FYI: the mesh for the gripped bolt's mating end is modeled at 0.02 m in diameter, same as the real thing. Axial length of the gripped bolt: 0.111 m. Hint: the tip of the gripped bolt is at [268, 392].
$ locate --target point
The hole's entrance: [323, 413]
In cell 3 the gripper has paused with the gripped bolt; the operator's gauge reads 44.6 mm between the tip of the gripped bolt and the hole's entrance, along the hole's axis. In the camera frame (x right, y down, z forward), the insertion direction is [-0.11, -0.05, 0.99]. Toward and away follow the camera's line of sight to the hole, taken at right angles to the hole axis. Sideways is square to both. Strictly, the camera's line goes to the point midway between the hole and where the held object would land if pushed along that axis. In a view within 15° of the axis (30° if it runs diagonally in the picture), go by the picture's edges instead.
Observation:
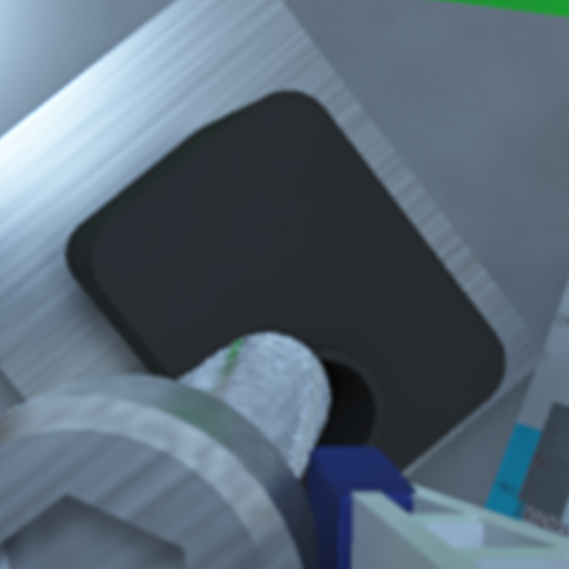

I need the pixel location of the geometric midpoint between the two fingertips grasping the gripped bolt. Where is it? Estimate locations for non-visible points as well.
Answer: [112, 559]
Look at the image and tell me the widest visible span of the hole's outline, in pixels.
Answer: 107 px
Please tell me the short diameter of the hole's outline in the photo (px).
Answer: 103 px
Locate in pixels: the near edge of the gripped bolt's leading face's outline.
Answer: [219, 363]
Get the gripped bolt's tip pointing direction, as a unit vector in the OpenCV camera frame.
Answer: [0.24, -0.06, 0.97]
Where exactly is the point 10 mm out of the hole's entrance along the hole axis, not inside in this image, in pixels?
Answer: [338, 421]
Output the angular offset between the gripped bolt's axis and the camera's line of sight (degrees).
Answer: 11 degrees
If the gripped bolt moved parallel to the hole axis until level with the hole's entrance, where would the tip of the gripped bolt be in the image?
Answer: [213, 363]
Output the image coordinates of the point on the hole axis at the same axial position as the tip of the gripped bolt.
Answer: [402, 454]
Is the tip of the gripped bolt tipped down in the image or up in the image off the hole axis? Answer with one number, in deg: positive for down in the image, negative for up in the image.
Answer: -10
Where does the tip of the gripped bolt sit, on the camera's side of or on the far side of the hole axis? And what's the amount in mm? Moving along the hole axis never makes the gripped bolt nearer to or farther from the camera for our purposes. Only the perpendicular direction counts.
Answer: camera's side, 24.7 mm
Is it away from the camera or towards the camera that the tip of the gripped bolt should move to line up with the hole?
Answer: away
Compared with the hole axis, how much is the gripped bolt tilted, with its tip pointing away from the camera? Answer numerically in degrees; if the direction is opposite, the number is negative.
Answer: 18
